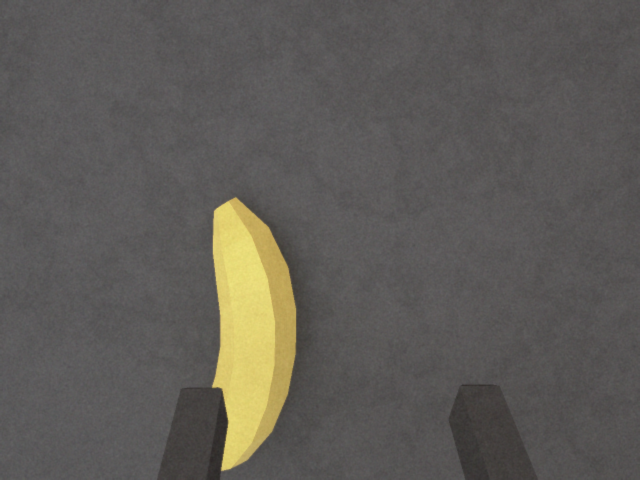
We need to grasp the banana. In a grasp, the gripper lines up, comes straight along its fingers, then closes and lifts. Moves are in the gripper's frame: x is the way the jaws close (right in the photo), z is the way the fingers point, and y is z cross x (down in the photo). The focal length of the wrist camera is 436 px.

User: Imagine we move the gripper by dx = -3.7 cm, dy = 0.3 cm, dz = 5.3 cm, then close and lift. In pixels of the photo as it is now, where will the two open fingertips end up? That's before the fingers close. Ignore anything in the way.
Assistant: (150, 284) and (321, 284)

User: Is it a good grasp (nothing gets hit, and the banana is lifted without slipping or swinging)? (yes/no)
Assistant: no

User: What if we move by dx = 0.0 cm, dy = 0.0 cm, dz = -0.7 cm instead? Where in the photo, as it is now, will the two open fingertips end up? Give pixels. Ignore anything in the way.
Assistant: (222, 425) and (459, 422)

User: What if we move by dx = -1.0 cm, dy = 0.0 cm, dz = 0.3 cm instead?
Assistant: (193, 392) and (416, 390)

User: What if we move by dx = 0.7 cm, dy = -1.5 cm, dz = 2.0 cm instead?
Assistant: (253, 313) and (466, 312)

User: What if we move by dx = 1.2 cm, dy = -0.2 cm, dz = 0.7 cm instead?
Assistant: (269, 378) and (487, 376)

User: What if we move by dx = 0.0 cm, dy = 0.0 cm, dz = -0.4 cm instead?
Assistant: (224, 415) and (456, 412)

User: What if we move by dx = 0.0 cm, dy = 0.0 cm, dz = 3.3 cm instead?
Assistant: (240, 316) and (427, 315)

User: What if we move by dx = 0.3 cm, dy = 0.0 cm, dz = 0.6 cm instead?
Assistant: (239, 383) and (457, 380)

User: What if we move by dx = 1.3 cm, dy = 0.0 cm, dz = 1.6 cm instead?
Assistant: (274, 356) and (478, 355)
